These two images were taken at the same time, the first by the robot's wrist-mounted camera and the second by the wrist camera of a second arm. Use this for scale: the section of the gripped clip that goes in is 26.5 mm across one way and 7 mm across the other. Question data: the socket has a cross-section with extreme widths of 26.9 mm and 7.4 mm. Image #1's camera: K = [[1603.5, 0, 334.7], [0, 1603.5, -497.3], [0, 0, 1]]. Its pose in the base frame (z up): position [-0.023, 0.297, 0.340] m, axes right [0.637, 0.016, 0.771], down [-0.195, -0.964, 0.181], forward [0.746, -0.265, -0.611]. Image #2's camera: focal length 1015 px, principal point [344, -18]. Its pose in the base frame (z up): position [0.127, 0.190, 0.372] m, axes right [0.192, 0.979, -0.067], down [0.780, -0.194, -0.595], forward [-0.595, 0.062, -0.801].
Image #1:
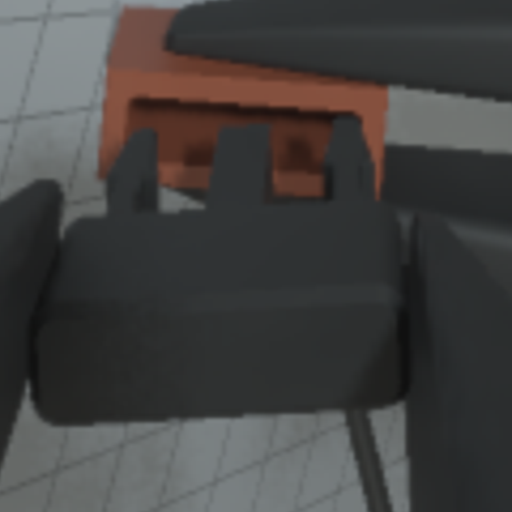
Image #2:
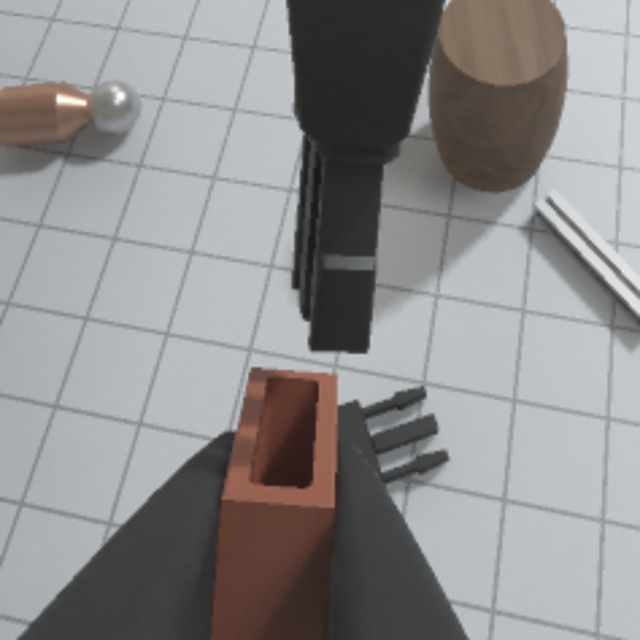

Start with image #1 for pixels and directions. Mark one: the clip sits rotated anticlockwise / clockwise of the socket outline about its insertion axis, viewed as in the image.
anticlockwise
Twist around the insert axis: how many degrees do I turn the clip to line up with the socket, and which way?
8°, clockwise
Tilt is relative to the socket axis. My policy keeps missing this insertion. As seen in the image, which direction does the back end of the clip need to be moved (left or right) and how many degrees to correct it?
Right, 3 degrees
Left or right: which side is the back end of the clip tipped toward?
Left
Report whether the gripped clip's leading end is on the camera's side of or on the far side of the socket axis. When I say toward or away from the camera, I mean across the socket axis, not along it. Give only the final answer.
Camera's side
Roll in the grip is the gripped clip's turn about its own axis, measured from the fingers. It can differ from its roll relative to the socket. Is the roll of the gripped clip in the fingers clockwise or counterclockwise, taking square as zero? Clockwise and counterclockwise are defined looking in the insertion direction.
Counterclockwise
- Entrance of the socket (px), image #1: [243, 136]
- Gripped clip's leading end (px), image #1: [247, 156]
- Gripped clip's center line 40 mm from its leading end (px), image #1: [218, 360]
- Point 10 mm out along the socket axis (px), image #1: [242, 173]
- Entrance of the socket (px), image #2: [287, 426]
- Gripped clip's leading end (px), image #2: [326, 315]
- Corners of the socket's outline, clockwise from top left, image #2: [267, 375], [319, 380], [312, 489], [247, 484]
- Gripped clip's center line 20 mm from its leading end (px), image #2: [339, 159]
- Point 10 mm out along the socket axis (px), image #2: [293, 351]
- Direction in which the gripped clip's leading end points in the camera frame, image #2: [-0.08, 1.00, 0.03]
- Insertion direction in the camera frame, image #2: [-0.08, 0.99, 0.08]
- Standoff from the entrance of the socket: 15 mm
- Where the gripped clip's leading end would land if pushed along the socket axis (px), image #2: [317, 430]
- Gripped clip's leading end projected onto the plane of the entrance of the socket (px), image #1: [248, 102]
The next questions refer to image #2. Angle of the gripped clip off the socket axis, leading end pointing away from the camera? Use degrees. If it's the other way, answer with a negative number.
-3
